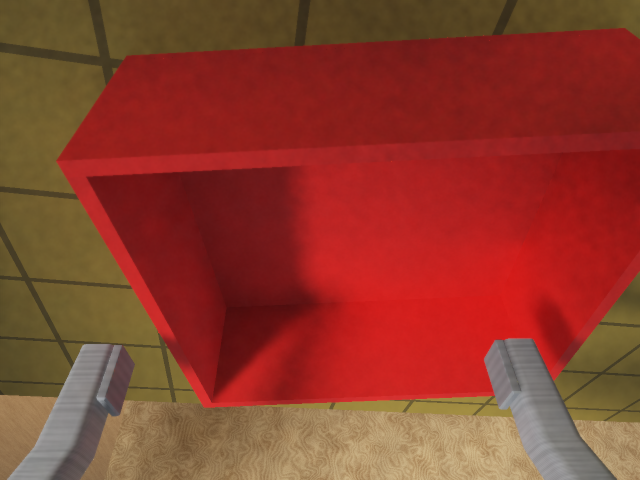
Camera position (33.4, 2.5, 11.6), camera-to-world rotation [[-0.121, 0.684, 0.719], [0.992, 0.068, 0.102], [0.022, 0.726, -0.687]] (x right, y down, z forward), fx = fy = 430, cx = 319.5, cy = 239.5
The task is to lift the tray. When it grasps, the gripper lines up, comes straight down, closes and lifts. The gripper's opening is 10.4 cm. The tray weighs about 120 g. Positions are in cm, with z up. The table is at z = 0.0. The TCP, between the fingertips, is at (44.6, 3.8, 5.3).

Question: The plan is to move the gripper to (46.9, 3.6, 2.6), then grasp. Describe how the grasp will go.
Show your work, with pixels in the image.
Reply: Open fingertips: (158, 315) and (439, 312)
Their height above the table: 2.6 cm
Way in: clear.
The fingers overlap it by 2.1 cm from their tips.
Width at the pads: 0.5 cm
Once gripped, the pads press on it head-on.
Weight: about 120 g
Center of mass: (370, 240), 6.8 cm horizontally from the middle of where it's gripped
The pads can hold that.
Answer: It's held firmly, and lifts cleanly.
